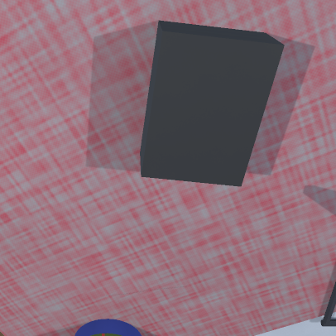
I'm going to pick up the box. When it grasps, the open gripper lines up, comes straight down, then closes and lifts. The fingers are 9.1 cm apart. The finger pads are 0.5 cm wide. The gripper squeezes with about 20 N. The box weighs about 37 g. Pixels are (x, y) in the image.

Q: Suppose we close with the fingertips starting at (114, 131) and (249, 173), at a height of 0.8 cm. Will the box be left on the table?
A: No.
